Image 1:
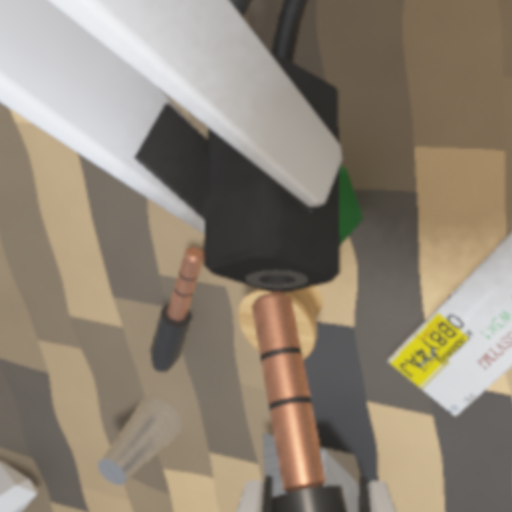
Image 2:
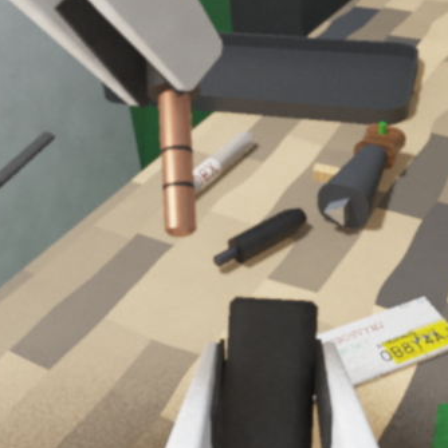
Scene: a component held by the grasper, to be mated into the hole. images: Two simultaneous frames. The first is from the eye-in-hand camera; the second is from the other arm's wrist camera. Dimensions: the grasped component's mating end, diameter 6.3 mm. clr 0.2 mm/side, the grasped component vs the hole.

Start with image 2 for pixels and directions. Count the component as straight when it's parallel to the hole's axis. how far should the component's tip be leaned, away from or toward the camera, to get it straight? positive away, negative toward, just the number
+8°
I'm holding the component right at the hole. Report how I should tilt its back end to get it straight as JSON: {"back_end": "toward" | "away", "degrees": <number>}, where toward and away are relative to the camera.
{"back_end": "toward", "degrees": 8}
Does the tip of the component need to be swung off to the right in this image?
No.
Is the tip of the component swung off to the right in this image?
Yes.
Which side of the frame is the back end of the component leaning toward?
Left
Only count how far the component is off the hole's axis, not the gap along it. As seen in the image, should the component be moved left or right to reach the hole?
Right
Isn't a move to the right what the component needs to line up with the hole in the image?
Yes
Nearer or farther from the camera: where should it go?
farther
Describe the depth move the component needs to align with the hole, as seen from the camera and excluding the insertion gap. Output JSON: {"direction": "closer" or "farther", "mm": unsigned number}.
{"direction": "farther", "mm": 18.4}
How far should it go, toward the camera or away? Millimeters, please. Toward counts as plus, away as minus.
-18.4 mm
